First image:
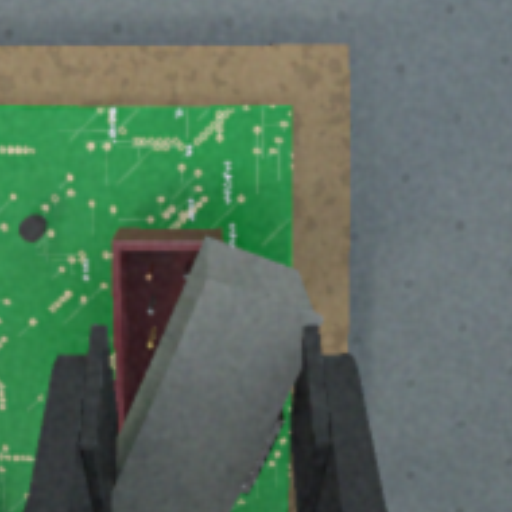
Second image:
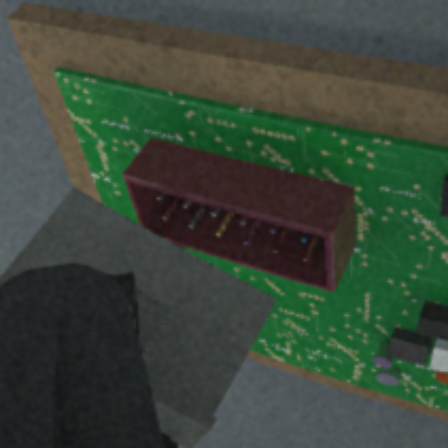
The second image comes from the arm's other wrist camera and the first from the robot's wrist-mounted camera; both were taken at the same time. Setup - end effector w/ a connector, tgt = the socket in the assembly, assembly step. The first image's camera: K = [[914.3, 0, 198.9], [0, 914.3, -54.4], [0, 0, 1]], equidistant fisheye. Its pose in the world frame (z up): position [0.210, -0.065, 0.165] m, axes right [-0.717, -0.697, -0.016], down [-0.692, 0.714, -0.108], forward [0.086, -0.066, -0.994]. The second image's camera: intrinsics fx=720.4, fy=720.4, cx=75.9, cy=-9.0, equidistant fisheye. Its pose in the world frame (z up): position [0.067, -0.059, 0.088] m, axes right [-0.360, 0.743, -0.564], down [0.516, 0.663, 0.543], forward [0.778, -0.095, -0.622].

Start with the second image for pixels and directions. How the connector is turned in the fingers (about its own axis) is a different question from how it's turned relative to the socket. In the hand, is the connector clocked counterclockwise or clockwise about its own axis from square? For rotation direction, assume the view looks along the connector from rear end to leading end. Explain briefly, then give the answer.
Across its leading end, its midline runs from [71, 207] to [265, 315]
Square in the fingers, that would run from [75, 231] to [270, 293]
So it's rolled about 22° clockwise
=> Clockwise
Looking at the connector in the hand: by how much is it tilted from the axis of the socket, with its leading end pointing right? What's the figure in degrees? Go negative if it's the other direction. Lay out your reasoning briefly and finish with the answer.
Leading end at [166, 262]
10 mm back along its center line: [137, 306]
If it were straight, that would be at [135, 305]
The difference has a component of 1.2 px right
At about 5.97 px/mm, that's 1.2 / 5.97 = 0.2 mm
Its rear end leans asin(0.2 / 10) = 1° that way, so its leading end points left
=> -1
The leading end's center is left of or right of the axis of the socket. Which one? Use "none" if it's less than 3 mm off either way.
Left
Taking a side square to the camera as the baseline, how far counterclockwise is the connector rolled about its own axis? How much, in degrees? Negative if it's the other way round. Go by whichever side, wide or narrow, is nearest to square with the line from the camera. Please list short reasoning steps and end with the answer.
Across its leading end, its midline runs from [71, 207] to [265, 315]
Square to the camera, that would run from [72, 202] to [261, 319]
So it's rolled about 6° counterclockwise
=> 6
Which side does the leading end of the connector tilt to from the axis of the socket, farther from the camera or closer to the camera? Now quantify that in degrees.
2° farther
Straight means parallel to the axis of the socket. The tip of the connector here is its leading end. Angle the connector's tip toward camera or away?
toward
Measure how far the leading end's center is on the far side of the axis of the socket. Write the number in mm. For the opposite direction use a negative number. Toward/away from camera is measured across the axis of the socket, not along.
-3.0
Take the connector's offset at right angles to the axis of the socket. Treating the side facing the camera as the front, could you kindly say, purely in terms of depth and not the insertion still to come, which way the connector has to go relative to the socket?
Toward the back
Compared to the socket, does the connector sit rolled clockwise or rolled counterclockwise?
Clockwise
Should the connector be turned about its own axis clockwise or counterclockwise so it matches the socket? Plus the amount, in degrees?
23° counterclockwise
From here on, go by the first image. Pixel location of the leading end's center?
[201, 366]
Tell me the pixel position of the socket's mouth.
[168, 364]
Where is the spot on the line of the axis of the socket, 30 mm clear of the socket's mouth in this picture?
[157, 439]
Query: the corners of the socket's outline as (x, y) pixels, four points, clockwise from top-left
[119, 249], [214, 250], [215, 470], [125, 469]
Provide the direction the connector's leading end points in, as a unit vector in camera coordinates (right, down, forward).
[0.00, 0.08, 1.00]
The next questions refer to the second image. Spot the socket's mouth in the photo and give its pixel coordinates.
[226, 235]
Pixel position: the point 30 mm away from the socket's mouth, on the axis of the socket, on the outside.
[141, 365]
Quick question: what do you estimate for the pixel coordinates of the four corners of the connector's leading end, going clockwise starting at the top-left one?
[74, 186], [277, 297], [253, 330], [69, 227]
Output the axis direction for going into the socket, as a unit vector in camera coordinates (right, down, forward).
[0.56, -0.54, 0.62]
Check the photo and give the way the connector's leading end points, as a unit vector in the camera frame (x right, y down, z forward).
[0.54, -0.53, 0.65]
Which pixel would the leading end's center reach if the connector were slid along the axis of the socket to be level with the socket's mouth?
[201, 210]
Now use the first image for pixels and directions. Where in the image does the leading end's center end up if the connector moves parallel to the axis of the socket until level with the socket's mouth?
[202, 340]
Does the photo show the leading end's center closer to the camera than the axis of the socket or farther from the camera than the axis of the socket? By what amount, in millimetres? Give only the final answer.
4.9 mm closer
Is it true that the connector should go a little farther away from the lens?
Yes
